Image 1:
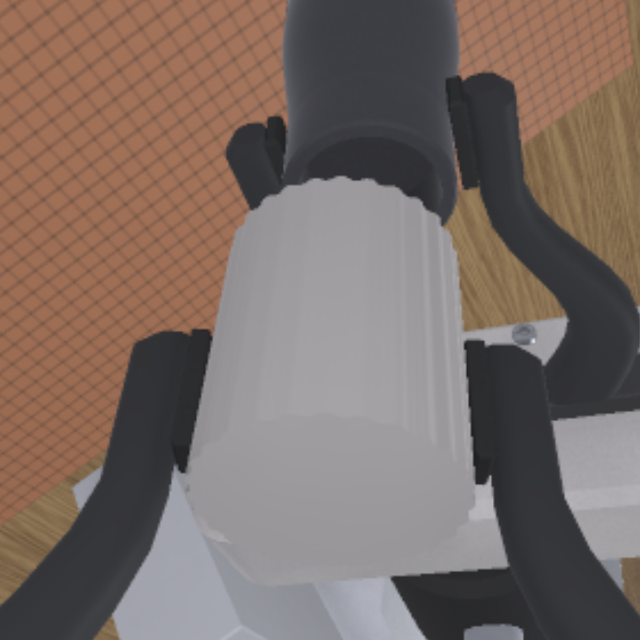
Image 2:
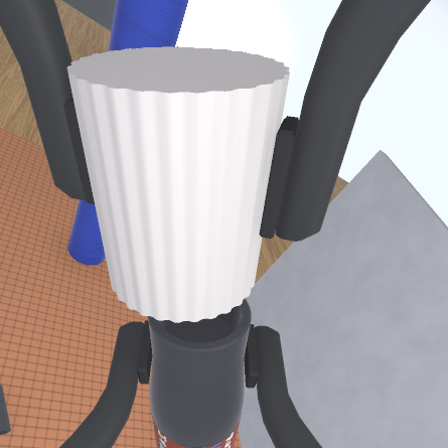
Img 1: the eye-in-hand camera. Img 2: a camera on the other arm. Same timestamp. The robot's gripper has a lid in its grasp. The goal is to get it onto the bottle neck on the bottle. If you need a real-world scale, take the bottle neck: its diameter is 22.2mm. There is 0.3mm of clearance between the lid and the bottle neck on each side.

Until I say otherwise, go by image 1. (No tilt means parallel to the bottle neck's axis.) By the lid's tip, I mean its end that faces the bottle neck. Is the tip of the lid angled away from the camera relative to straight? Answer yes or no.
yes
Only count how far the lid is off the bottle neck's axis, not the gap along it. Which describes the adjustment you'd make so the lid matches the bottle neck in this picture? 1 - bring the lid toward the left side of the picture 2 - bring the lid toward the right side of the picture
2
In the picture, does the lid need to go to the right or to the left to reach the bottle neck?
It needs to go to the right.
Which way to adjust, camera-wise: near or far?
Near.
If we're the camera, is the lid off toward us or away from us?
away from us
